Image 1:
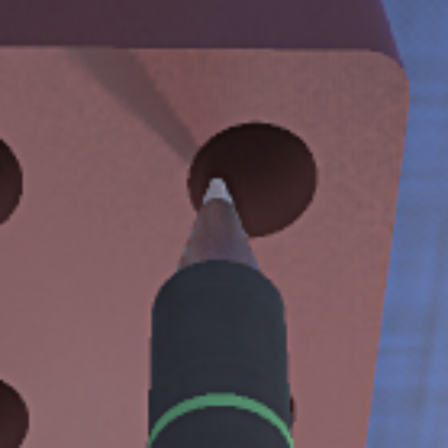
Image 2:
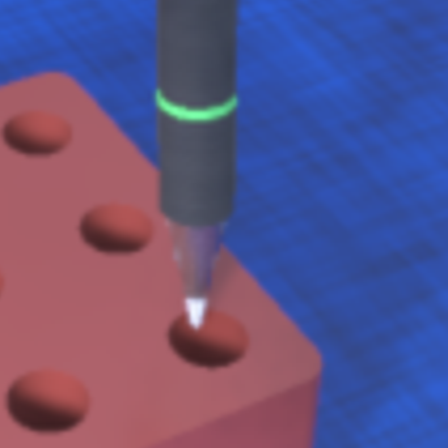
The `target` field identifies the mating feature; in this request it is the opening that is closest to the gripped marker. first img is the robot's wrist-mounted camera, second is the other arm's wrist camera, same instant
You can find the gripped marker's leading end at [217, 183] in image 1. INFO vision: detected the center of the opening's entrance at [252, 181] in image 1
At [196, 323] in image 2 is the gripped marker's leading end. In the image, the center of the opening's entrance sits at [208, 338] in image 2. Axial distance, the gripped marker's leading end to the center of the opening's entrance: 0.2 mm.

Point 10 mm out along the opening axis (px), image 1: [264, 240]
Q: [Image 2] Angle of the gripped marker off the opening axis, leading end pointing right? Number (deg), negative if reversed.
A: +3.0
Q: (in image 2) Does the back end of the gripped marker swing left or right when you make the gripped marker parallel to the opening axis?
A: Right
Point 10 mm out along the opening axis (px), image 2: [211, 286]
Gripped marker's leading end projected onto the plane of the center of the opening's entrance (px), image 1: [216, 182]
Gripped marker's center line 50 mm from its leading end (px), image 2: [197, 36]
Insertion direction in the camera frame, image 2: [-0.02, 0.90, 0.44]
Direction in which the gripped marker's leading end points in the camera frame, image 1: [-0.04, -0.70, 0.71]
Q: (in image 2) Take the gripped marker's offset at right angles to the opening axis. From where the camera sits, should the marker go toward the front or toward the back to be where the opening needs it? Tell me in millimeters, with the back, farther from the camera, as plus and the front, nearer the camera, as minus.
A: -2.7 mm
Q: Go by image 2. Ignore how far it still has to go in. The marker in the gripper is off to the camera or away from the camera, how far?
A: Away from the camera, 2.7 mm.
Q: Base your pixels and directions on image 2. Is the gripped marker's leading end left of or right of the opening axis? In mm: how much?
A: Left, 2.0 mm
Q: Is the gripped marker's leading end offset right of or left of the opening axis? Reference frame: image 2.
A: Left
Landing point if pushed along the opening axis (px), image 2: [196, 324]
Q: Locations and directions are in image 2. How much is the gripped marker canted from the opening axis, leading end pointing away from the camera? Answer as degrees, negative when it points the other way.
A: -4.1
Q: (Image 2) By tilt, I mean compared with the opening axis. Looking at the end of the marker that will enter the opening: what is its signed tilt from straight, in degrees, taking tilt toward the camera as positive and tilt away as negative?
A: 4.1°
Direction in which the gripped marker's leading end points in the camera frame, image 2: [0.03, 0.93, 0.37]
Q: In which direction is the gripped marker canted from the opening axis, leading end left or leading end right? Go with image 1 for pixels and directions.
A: Right
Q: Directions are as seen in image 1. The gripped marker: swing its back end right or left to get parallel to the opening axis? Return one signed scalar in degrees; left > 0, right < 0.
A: -5.0
